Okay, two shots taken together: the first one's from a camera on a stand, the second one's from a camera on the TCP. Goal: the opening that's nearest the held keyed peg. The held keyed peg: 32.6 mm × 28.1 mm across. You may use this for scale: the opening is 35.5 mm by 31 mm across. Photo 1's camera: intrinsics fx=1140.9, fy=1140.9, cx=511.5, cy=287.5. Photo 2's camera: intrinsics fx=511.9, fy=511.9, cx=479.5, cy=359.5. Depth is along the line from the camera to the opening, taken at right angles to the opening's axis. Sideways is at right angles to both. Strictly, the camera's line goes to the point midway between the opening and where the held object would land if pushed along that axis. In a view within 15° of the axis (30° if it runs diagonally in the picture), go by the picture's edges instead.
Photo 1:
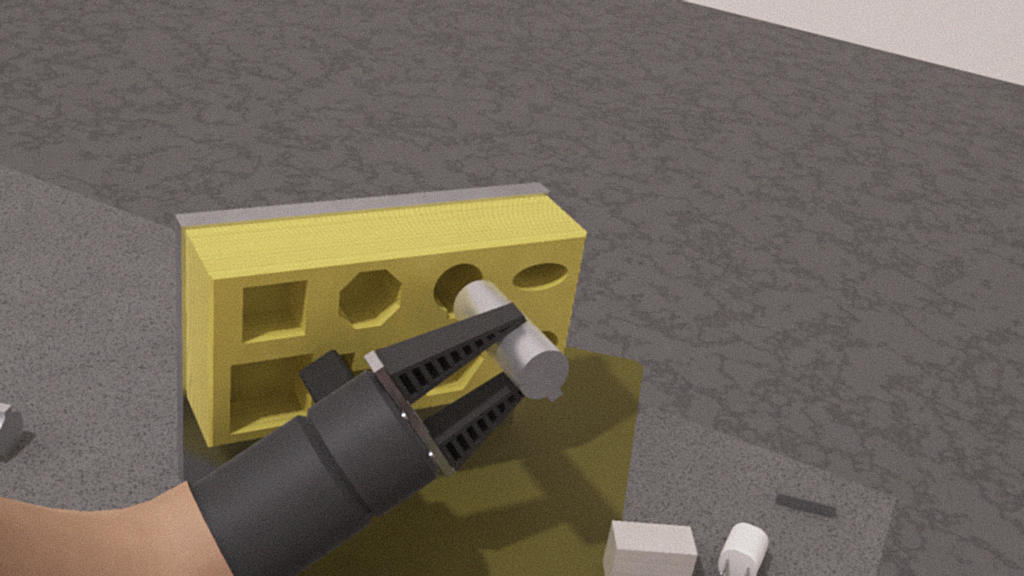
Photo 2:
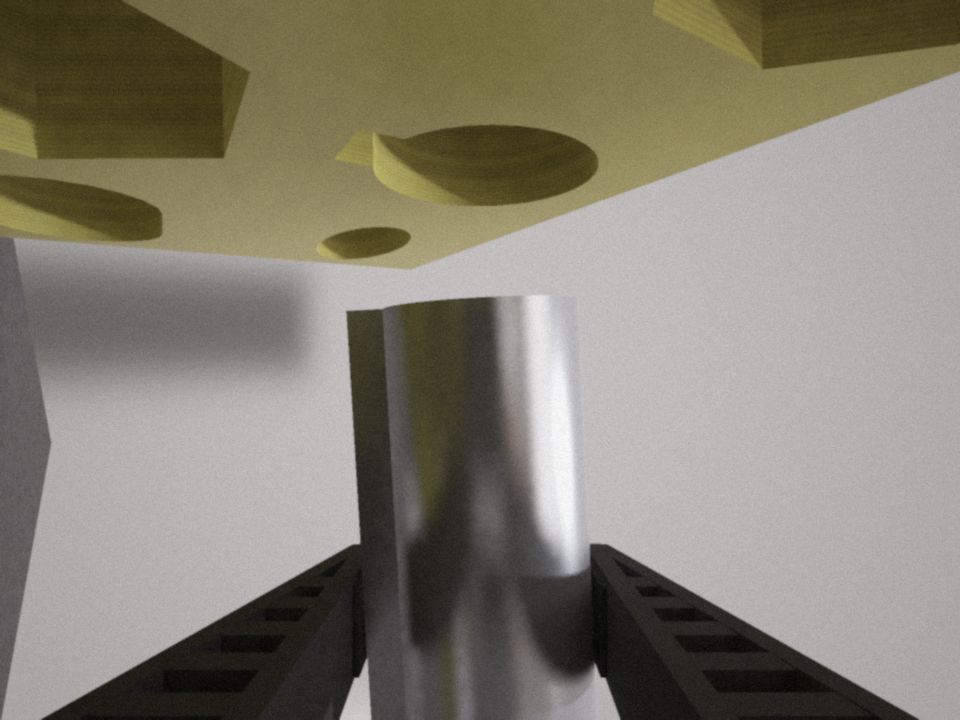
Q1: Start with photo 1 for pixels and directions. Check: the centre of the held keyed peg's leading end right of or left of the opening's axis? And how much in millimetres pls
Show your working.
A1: Tip at [476, 303], opening at [458, 287]
Gap along the axis ≈ 18.2 mm
Pushed straight in, it lands at [462, 286]
Its miss has a component of 3.8 px right
Scale that way ≈ 1.79 px/mm
Offset = 3.8 / 1.79 = 2.1 mm
=> Right, 2.1 mm
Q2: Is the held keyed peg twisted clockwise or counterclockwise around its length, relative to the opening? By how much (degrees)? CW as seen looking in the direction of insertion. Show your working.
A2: Across its tip, its midline runs from [456, 317] to [497, 288]
Matched to the opening, that would run from [453, 306] to [499, 299]
So it's rolled about 32° counterclockwise
=> Counterclockwise, 32°
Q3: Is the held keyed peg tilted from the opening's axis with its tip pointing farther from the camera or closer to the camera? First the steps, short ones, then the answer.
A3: If it were straight, the held keyed peg would be seen about 41° from end-on
It's seen about 39° from end-on
Its tail end leans 41 - 39 = 2° closer to the camera, so its tip points farther from the camera
=> Farther
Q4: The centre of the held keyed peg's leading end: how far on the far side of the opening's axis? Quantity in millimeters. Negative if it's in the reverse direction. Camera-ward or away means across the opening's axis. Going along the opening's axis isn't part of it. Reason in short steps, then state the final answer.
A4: Photo 1: tip at [476, 303], opening at [458, 287]
Photo 2: tip at [479, 305], opening at [486, 174]
Let g be the gap along the axis, d the offset away from photo 1's camera, and s the offset to the right in photo 1
s ≈ 2.1 mm
In photo 1 it looks 12.8 mm out along the axis: 0.64 g + 0.77 d = 12.8
In photo 2 it looks 17.9 mm out along the axis: 0.94 g + 0.04 d + 0.33 s = 17.9
Solving: g = 18.2 mm, d = 1.5 mm
=> 1.5
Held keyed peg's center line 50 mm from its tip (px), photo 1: [518, 347]
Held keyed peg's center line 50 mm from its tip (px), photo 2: [497, 642]
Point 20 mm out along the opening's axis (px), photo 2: [488, 316]
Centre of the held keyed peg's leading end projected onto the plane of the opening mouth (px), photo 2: [478, 179]
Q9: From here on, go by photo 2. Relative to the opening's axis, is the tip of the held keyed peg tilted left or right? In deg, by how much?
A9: Left, 2°
